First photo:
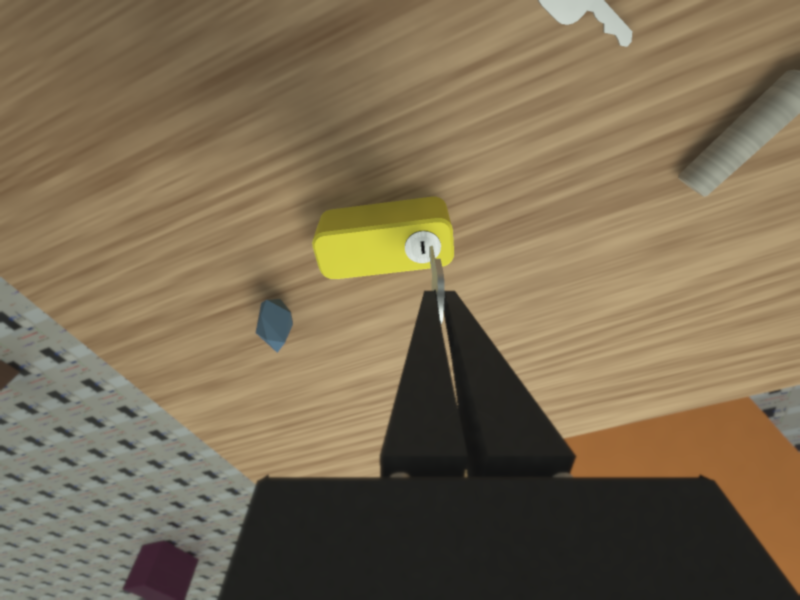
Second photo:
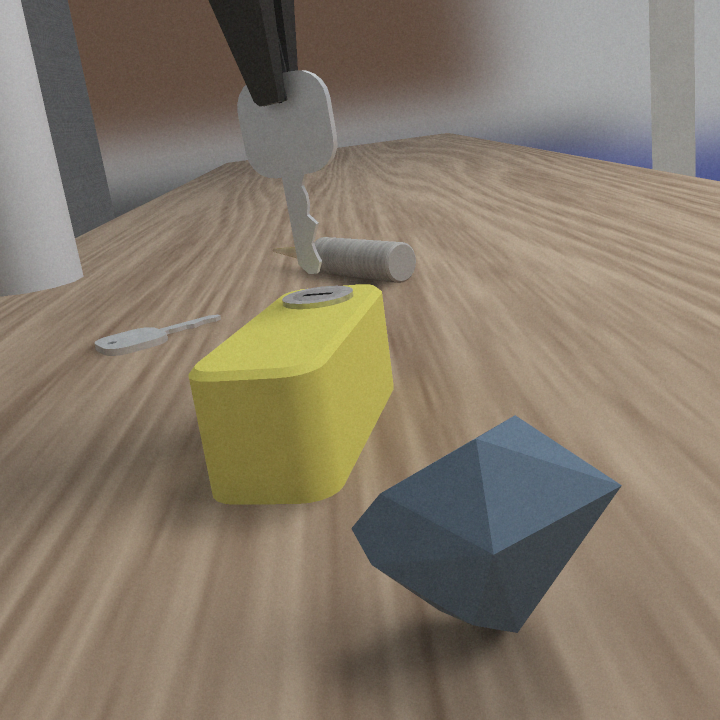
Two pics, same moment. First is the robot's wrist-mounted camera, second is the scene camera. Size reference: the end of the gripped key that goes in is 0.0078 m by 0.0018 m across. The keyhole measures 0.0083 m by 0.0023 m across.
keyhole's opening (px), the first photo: (422, 247)
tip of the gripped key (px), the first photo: (430, 249)
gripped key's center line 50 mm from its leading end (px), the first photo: (439, 303)
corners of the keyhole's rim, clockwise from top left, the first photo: (420, 241), (424, 240), (425, 253), (421, 254)
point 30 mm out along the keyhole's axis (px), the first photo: (426, 278)
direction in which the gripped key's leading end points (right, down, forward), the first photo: [-0.01, -0.57, 0.82]
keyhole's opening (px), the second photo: (317, 294)
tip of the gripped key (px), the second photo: (314, 273)
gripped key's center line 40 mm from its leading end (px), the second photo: (286, 125)
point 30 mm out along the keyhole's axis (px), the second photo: (301, 184)
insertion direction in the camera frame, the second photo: [0.13, 0.95, 0.29]
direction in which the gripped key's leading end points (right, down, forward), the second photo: [0.17, 0.95, 0.28]
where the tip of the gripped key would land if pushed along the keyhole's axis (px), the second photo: (317, 291)
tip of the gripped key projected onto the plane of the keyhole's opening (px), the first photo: (429, 244)
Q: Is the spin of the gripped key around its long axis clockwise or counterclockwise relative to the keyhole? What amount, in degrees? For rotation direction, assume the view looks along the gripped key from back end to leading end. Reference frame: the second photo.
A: clockwise, 7 degrees
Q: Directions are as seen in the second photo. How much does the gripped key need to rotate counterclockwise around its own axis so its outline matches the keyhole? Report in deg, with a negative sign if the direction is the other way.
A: +7
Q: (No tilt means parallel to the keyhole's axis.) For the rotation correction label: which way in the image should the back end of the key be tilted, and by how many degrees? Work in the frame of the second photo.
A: Right, 2°
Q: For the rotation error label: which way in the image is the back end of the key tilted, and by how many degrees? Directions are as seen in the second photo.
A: Left, 2°
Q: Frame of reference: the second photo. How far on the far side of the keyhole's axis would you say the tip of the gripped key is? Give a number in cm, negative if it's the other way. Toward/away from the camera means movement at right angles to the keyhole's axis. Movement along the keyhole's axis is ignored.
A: +0.41
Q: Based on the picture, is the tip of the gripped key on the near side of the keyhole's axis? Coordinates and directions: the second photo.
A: no
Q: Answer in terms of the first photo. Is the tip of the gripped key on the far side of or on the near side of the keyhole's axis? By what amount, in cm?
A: near side, 0.11 cm
